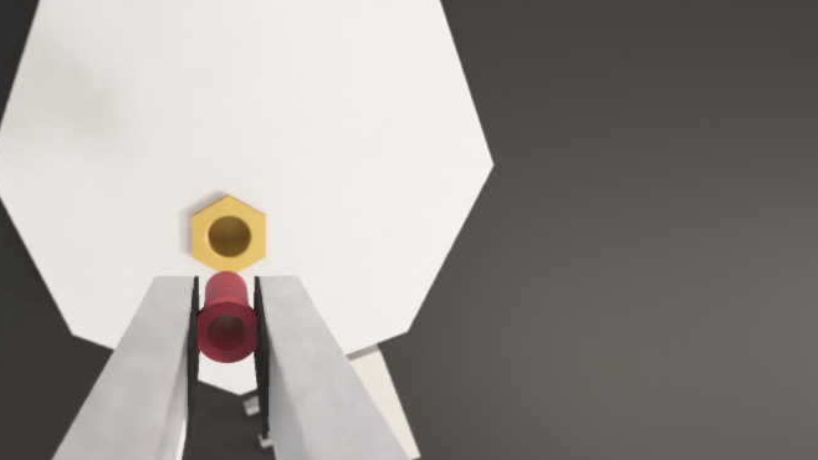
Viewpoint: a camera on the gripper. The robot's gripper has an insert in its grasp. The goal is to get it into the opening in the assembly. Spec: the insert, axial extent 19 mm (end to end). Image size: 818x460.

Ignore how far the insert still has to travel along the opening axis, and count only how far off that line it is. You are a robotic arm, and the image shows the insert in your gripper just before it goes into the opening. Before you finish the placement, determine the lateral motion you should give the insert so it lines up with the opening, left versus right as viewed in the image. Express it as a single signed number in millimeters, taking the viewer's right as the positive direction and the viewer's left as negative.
+1.0 mm

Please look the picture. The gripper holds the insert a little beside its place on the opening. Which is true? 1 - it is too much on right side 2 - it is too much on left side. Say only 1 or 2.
2

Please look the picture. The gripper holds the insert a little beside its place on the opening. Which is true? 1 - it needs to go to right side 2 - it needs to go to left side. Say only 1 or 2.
1
